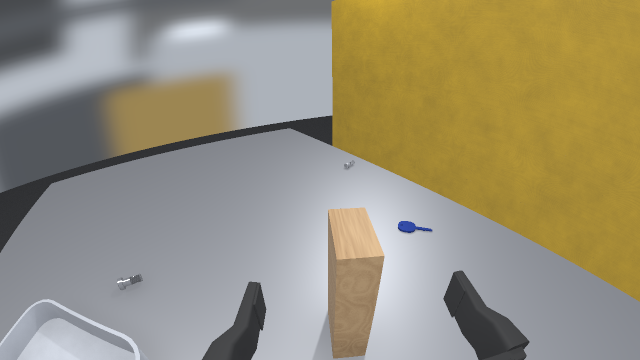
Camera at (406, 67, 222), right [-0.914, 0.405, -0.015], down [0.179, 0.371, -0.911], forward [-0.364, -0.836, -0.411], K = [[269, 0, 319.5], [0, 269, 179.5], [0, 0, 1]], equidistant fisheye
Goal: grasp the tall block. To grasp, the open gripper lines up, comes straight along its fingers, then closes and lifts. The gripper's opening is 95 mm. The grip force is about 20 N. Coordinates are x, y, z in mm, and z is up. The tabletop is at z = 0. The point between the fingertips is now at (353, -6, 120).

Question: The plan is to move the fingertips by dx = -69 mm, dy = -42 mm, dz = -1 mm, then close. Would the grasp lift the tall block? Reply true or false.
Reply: false
